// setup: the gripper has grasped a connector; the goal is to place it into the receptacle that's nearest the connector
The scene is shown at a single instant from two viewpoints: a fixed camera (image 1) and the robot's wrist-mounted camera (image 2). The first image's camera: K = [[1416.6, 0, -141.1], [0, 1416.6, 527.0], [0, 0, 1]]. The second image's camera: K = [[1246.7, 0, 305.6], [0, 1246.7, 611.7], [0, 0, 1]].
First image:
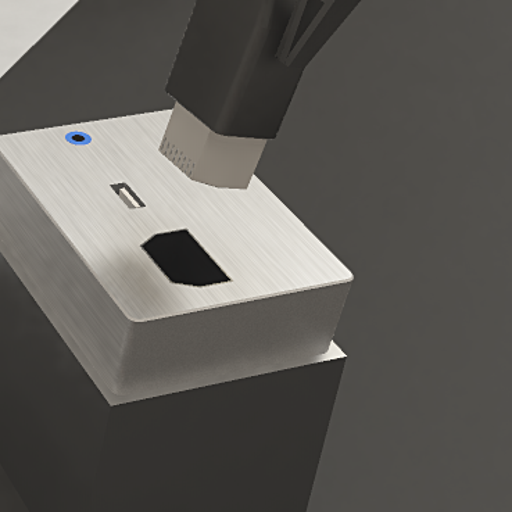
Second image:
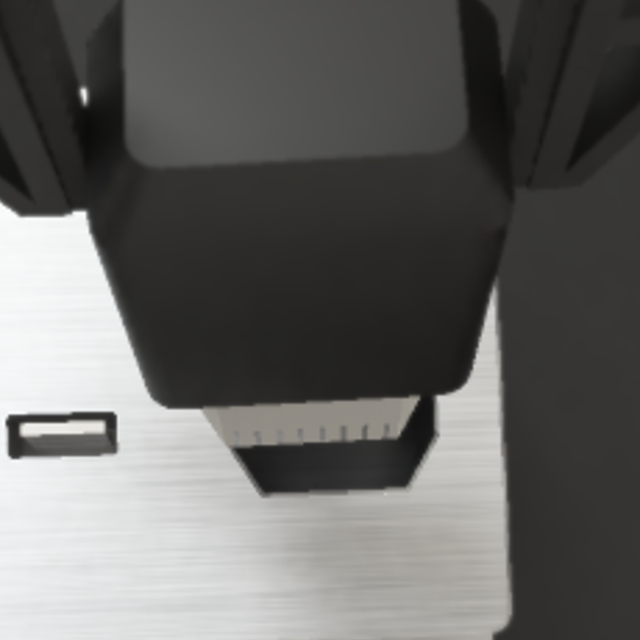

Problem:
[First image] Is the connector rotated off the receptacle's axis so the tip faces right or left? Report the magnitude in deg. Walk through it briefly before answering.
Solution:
Tip at (198, 167)
30 mm back along its center line: (243, 49)
If it were straight, that would be at (225, 54)
The difference has a component of 17.1 px right
At about 4.31 px/mm, that's 17.1 / 4.31 = 4.0 mm
Its back end leans asin(4.0 / 30) = 8° that way, so its tip points left
Final answer: 8 degrees left
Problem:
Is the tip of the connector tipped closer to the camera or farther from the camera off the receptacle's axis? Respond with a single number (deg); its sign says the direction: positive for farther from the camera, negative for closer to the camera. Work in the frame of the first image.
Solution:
-11
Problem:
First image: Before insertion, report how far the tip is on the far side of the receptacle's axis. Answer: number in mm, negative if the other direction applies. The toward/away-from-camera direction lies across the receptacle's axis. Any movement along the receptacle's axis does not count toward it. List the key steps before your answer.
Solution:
Tip at (198, 167), receptacle at (182, 259)
Gap along the axis ≈ 24.4 mm
Pushed straight in, it lands at (178, 249)
Its miss has a component of 9.2 px farther from the camera
Scale that way ≈ 2.15 px/mm
Offset = 9.2 / 2.15 = 4.3 mm
Final answer: 4.3
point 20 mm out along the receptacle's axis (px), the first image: (198, 192)
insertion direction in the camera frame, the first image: [-0.04, 0.70, 0.71]
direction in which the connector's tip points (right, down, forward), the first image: [-0.22, 0.78, 0.59]
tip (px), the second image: (308, 373)
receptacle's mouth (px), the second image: (332, 425)
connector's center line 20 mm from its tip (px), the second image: (303, 270)
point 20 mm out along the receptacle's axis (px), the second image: (349, 393)
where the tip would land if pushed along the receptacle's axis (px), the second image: (294, 416)
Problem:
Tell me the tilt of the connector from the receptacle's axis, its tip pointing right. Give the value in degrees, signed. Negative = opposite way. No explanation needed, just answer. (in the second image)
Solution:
5
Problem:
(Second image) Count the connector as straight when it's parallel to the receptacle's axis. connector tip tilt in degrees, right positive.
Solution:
5
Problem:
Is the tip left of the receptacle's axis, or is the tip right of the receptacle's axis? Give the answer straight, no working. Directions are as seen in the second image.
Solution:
left
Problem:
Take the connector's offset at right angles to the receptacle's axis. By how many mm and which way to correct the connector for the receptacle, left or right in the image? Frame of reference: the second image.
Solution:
4.5 mm right
